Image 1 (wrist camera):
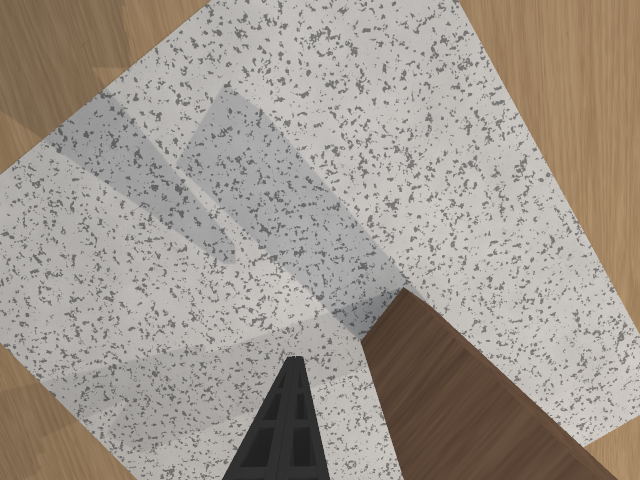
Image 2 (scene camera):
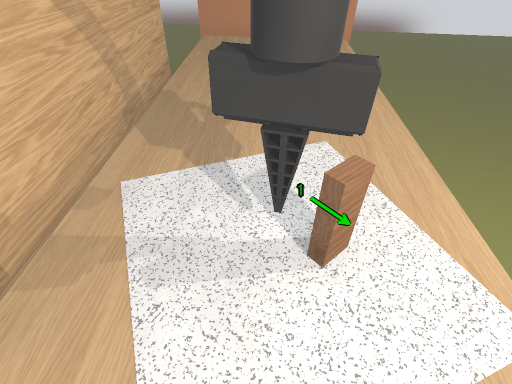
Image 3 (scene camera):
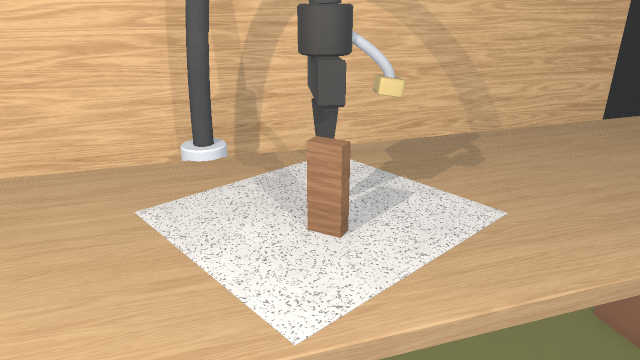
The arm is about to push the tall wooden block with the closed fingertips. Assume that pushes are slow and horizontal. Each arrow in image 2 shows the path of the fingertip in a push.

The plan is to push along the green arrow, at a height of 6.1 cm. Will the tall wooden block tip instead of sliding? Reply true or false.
true
